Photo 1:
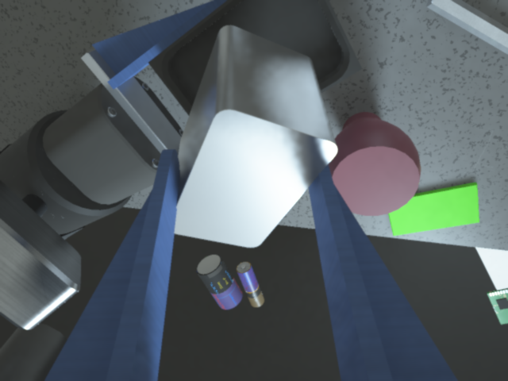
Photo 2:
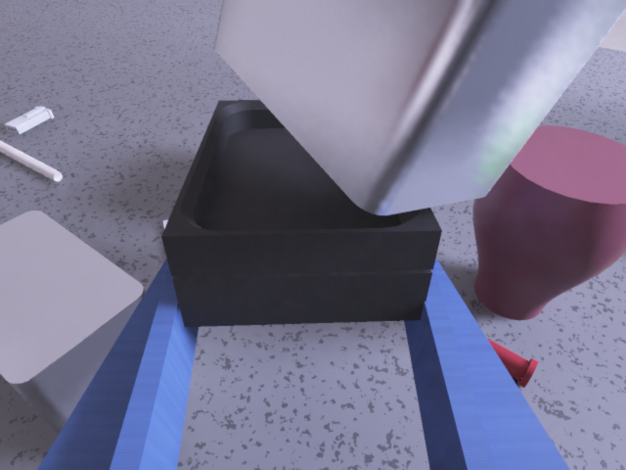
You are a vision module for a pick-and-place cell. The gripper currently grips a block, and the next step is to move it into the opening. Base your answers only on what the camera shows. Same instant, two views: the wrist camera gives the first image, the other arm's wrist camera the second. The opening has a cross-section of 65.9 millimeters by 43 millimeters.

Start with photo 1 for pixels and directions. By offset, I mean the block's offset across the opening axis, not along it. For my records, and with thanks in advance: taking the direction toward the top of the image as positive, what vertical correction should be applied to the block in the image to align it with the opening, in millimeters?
+13.8 mm

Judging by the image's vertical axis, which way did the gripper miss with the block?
Down
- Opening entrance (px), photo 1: (253, 65)

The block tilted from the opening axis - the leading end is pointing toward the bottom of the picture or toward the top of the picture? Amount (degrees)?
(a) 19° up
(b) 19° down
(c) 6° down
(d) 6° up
a

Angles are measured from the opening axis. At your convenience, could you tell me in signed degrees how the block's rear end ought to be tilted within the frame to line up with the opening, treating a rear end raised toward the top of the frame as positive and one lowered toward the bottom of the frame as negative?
+19°
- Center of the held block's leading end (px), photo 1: (240, 107)
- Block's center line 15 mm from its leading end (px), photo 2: (374, 43)
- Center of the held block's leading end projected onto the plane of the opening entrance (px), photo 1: (243, 99)
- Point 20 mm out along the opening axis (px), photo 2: (298, 61)
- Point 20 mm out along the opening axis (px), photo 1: (248, 77)
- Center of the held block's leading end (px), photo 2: (343, 115)

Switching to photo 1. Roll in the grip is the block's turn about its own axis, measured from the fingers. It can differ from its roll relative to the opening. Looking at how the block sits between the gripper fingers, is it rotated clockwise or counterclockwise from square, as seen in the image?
Clockwise

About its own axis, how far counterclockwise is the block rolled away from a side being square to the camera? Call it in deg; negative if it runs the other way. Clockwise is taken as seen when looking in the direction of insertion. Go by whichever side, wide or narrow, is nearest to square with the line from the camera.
-23
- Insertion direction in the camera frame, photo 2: [0.00, 0.81, 0.59]
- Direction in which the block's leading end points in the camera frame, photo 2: [-0.33, 0.72, 0.61]
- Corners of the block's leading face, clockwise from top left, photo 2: (207, 42), (330, 59), (493, 195), (368, 219)

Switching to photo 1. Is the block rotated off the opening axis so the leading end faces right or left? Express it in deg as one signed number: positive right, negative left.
-6
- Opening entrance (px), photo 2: (299, 147)
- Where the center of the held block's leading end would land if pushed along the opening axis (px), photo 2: (341, 167)

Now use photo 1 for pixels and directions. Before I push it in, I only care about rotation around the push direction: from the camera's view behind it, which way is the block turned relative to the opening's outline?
Counterclockwise

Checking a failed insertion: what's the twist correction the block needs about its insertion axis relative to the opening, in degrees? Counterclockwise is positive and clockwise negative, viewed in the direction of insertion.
-33°
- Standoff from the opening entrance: 12.0 mm

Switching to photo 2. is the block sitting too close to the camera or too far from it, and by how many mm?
too close to the camera, 10.5 mm
